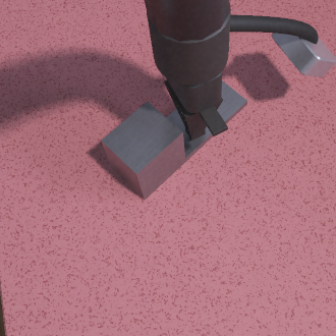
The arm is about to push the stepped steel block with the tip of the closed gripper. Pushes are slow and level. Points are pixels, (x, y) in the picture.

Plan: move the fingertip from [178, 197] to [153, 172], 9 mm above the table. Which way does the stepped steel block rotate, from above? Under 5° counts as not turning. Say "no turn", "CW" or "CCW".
CW
